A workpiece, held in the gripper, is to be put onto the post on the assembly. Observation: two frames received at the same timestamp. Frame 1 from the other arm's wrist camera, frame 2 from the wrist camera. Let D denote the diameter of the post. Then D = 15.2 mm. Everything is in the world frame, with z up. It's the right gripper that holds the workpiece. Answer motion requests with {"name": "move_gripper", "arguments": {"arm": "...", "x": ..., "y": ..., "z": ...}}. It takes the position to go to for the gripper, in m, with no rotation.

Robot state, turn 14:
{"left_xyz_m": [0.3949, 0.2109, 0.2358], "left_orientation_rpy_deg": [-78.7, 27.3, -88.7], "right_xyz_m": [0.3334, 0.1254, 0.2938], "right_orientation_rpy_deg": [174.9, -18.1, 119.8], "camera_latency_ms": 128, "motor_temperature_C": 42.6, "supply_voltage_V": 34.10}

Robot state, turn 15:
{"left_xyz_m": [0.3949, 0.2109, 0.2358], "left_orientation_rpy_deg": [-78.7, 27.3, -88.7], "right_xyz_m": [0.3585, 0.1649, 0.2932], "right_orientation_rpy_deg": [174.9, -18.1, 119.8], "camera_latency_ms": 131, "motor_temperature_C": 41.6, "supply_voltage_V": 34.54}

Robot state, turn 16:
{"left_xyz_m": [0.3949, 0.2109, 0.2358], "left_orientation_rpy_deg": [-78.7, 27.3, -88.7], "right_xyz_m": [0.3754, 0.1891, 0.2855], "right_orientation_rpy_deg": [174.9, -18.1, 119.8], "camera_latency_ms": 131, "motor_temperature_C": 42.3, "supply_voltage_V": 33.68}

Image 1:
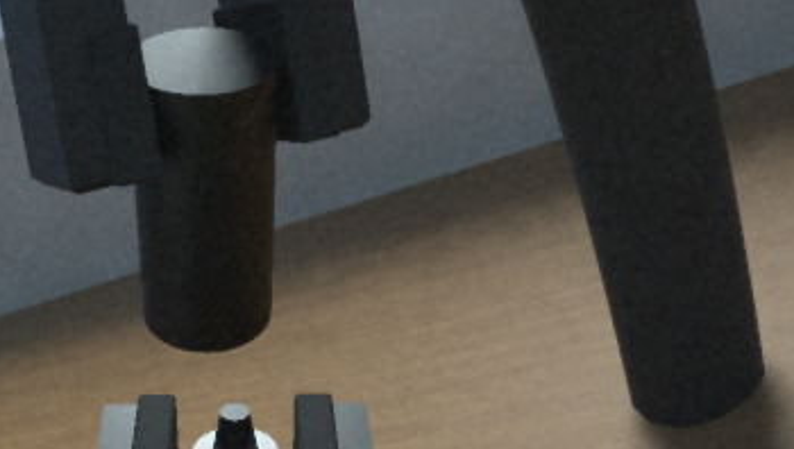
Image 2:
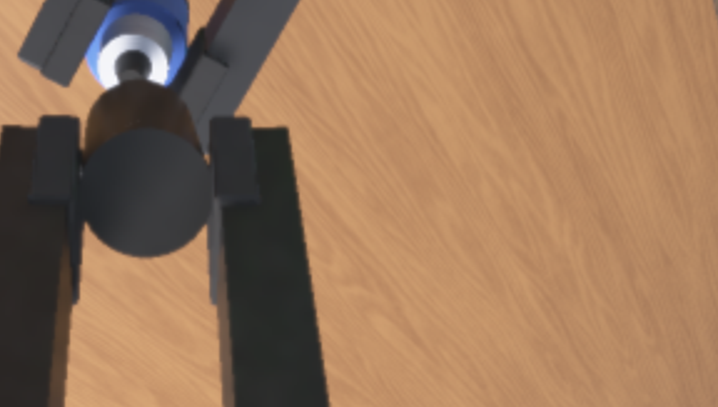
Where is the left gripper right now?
[0.3949, 0.2109, 0.2358]
